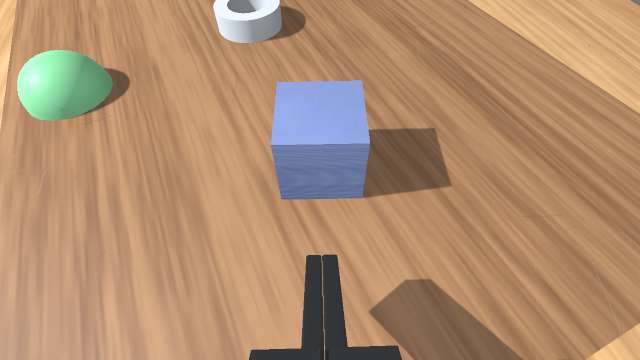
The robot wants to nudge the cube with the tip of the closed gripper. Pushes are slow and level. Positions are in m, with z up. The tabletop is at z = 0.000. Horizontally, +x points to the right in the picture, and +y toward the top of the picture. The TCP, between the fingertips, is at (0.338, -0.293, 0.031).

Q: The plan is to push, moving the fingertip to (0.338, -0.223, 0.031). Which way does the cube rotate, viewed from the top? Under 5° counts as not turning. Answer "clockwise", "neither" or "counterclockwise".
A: neither

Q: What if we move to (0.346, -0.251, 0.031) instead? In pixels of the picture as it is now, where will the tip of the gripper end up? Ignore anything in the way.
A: (340, 189)
